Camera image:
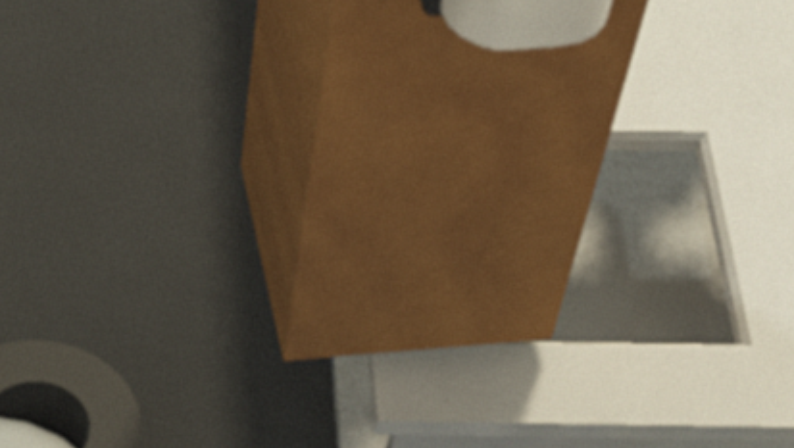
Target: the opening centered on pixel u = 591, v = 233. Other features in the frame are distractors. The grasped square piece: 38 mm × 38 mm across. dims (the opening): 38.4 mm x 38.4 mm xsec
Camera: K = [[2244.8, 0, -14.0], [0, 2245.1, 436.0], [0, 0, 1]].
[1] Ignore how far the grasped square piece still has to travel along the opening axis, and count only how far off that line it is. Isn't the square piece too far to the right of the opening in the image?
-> No

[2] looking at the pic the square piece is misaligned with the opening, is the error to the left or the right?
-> to the left

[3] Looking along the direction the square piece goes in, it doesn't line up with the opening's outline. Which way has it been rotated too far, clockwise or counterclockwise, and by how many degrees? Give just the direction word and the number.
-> counterclockwise 6

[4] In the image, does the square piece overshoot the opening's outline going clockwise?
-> No.

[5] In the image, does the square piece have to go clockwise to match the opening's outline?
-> Yes.

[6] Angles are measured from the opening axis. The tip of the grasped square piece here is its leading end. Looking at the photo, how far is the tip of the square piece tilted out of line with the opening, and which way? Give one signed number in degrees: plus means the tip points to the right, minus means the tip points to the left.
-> 2°

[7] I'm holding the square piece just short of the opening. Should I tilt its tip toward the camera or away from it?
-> Away from the camera.

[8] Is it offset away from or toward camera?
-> Toward

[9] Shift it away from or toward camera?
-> Away

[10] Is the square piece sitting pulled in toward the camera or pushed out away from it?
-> Pulled in toward the camera, 13.5 mm.
